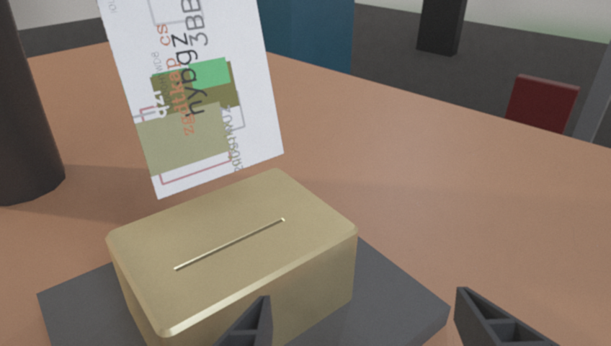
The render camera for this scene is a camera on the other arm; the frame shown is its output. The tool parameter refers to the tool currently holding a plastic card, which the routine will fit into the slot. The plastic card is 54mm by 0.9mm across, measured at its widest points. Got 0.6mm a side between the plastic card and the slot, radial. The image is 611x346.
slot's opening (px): (233, 242)
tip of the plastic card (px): (226, 174)
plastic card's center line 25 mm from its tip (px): (211, 111)
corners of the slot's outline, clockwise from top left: (175, 268), (281, 218), (283, 220), (177, 270)
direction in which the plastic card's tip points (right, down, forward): [0.15, 0.92, 0.35]
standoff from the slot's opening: 41.7 mm
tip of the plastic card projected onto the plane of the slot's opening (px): (235, 253)
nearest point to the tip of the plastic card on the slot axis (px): (224, 164)

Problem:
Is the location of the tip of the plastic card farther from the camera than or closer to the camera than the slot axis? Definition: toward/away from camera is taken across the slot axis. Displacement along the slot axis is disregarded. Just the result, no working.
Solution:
closer

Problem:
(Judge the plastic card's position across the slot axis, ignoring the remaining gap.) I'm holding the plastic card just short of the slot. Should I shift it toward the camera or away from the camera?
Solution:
I should shift it away from the camera.

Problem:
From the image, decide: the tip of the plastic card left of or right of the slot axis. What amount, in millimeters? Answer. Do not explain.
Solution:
0.4 mm right

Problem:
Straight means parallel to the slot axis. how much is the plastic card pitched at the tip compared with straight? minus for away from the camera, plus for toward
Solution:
+14°

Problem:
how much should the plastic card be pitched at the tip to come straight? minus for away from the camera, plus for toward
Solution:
-14°

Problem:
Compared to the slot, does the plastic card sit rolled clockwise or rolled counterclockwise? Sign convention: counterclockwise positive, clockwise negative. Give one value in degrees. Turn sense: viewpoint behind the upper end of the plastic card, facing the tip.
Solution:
0

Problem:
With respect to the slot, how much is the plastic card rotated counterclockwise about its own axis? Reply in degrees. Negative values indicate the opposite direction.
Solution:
0

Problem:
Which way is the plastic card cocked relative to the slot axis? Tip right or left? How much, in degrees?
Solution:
6° right

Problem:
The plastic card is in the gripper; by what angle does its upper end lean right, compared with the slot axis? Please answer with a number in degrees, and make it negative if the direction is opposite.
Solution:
-6
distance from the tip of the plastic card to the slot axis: 7.3 mm
